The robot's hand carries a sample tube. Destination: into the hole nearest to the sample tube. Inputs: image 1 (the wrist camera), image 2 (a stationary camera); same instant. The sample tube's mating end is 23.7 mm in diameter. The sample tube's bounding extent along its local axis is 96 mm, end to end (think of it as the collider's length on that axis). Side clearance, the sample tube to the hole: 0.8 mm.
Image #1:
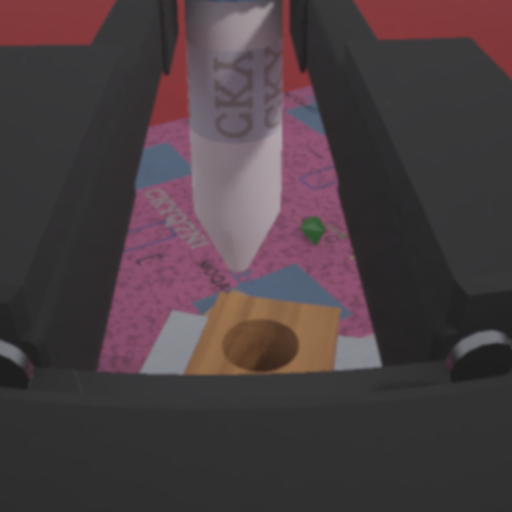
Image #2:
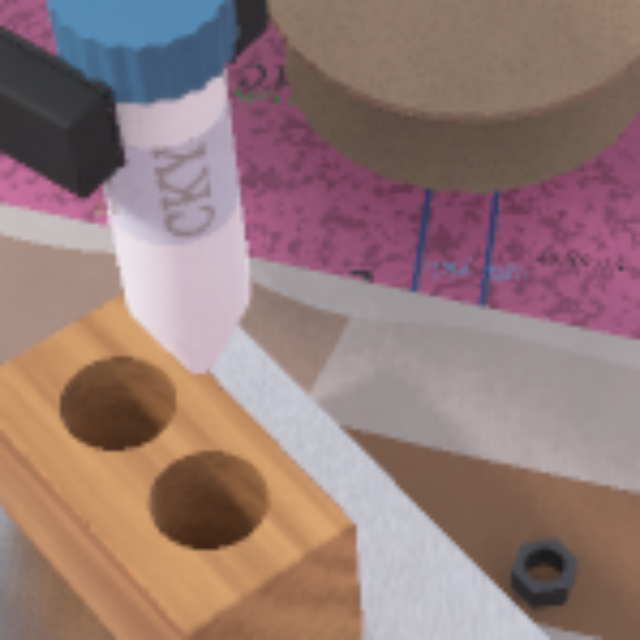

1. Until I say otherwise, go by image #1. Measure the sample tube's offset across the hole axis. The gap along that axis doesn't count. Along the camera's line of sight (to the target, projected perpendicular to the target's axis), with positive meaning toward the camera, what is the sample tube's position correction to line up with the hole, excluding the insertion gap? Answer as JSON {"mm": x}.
{"mm": -3.1}

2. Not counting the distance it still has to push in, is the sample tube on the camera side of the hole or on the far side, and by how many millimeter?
On the camera side, 3.1 mm.

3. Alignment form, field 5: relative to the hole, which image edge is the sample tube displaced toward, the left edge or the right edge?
Left edge

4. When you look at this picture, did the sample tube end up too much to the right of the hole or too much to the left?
left
